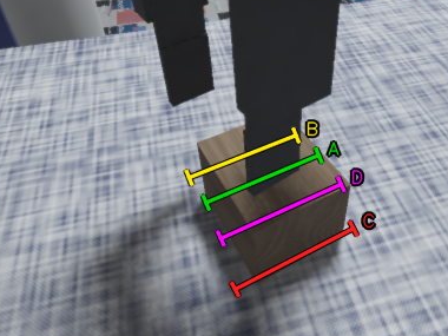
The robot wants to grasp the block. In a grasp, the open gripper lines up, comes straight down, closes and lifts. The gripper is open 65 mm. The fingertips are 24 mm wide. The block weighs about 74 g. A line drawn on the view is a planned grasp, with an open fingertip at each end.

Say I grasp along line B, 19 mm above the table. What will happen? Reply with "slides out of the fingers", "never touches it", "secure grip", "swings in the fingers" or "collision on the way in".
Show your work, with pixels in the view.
Open fingertips: (189, 177) and (296, 135)
Way in: clear.
The fingers overlap it by 22 mm from their tips.
Width at the pads: 49 mm
Once gripped, the pads press on it head-on.
Weight: about 74 g
Center of mass: (270, 190), 27 mm horizontally from the middle of where it's gripped
The pads can hold that.
Answer: secure grip
